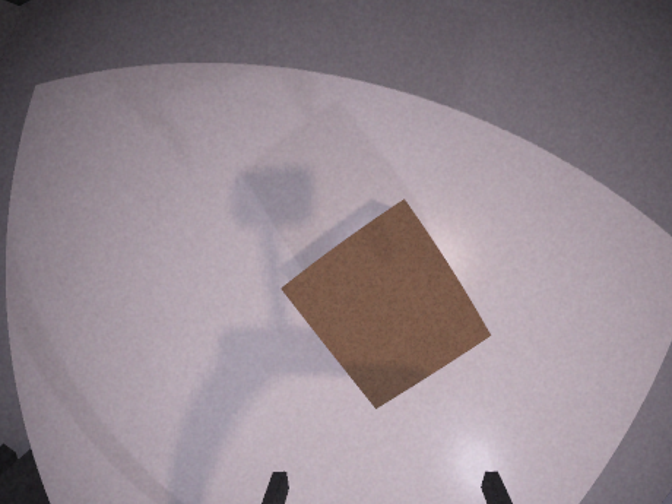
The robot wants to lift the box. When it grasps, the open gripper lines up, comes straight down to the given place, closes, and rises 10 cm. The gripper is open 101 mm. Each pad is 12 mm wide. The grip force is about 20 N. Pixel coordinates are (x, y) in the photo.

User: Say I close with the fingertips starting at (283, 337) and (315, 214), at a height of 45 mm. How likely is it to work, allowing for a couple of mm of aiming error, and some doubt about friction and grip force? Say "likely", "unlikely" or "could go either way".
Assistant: unlikely
